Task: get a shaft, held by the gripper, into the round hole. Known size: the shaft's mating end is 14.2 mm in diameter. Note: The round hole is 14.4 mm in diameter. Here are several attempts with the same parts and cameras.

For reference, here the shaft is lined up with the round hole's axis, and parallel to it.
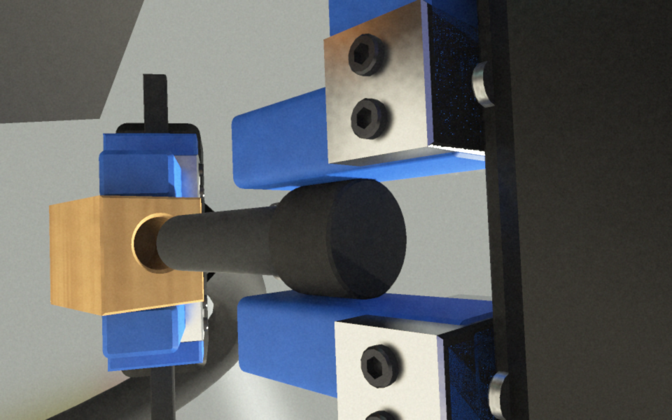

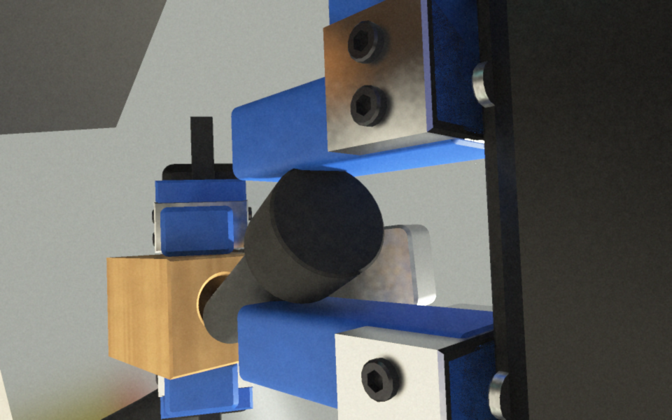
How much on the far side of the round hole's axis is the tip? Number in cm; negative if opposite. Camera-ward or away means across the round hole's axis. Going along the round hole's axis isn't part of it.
-0.1
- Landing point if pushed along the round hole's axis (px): (219, 314)

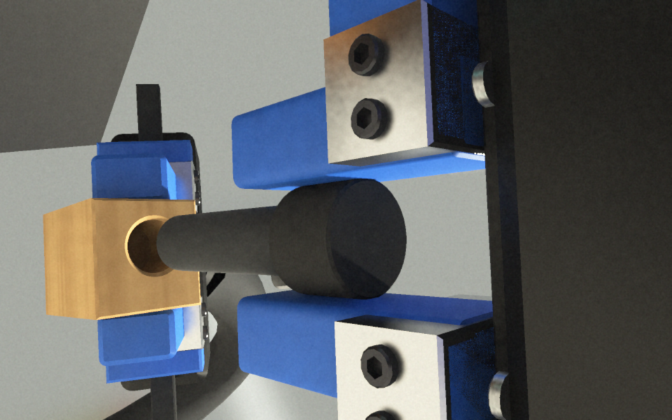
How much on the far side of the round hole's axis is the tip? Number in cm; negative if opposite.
0.2
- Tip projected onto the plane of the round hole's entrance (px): (162, 245)

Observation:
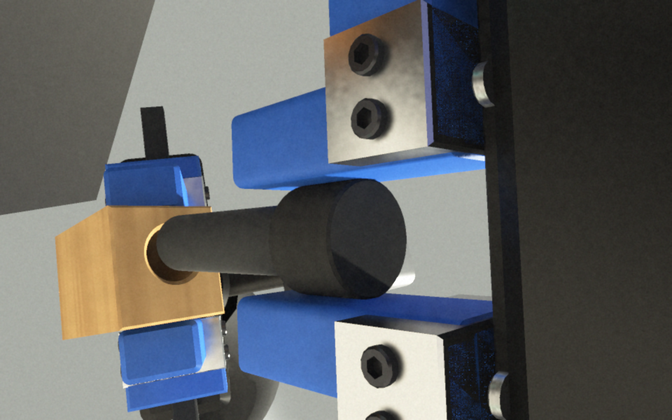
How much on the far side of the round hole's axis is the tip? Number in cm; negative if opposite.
0.1
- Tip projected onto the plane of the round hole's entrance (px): (175, 245)

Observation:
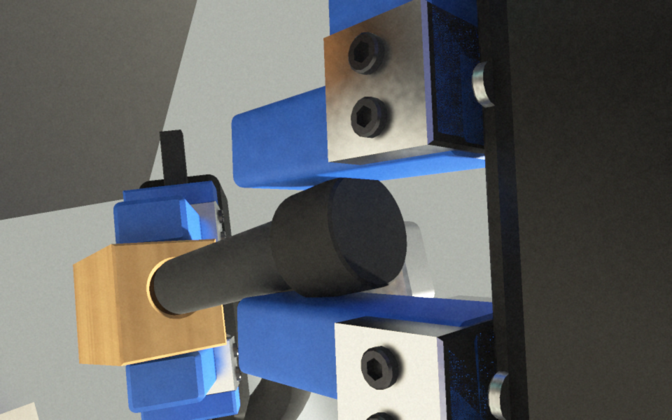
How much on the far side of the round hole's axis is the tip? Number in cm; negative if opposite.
-0.3
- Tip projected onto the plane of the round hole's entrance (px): (167, 288)

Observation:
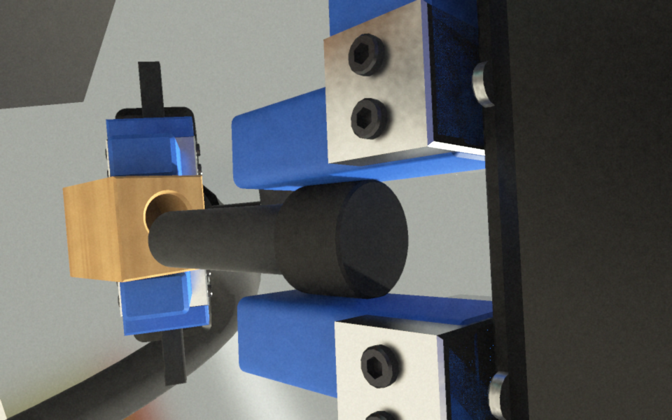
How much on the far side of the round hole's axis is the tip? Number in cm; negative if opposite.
-1.3
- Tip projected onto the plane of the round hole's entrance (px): (129, 240)

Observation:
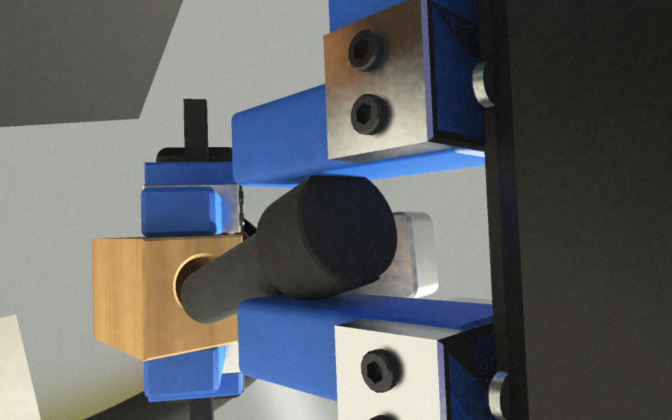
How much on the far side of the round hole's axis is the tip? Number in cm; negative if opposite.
0.0
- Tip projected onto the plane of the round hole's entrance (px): (200, 294)

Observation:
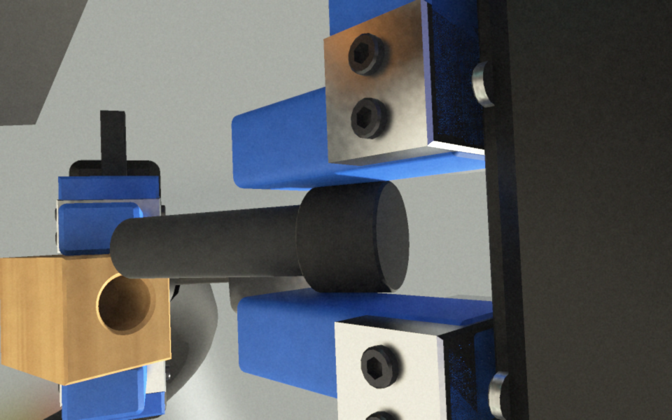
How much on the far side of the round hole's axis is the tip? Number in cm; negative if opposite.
-0.8
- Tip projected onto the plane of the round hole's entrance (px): (102, 249)
